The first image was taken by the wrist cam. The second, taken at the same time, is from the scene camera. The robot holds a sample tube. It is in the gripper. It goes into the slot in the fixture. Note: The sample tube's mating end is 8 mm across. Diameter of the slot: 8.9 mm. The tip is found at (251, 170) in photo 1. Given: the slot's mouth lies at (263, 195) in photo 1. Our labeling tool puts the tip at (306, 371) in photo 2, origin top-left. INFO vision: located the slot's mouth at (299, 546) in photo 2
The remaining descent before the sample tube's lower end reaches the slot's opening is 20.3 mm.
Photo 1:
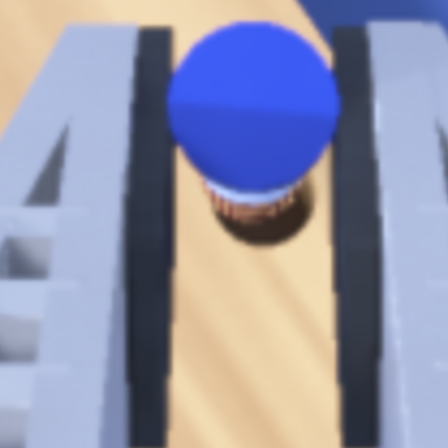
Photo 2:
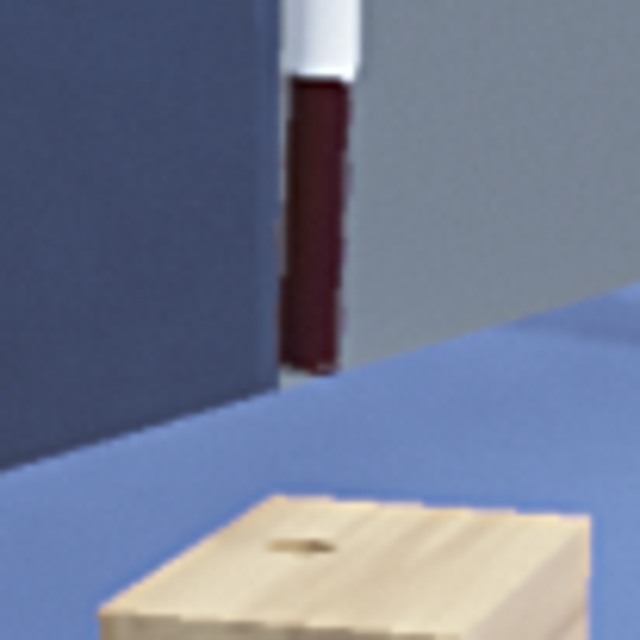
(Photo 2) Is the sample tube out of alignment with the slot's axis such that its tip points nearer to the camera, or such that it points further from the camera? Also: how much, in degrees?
2 deg nearer
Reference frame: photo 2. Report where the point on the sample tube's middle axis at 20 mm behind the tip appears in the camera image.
(314, 190)
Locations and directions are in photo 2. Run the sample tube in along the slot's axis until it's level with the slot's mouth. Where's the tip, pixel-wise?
(306, 547)
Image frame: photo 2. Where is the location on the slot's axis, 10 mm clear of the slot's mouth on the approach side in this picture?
(299, 460)
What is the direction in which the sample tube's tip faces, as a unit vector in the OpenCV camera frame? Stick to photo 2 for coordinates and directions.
[-0.07, 0.94, 0.33]
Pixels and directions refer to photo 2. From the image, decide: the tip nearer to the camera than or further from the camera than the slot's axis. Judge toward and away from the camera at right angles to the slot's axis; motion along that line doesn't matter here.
Nearer
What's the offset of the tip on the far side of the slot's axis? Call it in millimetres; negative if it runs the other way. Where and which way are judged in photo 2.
-0.6
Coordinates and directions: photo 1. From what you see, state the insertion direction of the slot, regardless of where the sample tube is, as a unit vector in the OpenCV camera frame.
[0.00, 0.16, 0.99]
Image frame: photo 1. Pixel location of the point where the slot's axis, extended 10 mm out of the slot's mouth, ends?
(263, 182)
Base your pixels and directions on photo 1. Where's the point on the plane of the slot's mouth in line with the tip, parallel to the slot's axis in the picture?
(251, 197)
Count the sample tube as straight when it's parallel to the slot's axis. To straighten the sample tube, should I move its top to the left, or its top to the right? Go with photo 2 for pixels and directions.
Top to the left
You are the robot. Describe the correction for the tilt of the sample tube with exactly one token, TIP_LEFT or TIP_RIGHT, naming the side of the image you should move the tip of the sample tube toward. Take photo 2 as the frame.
TIP_RIGHT
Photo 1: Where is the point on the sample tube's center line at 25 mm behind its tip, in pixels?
(252, 150)
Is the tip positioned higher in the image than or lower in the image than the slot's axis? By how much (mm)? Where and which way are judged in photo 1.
0.2 mm lower
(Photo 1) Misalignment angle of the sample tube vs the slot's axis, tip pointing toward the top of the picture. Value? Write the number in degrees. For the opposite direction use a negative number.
+3
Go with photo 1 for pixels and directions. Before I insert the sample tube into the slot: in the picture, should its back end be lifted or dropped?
Lifted
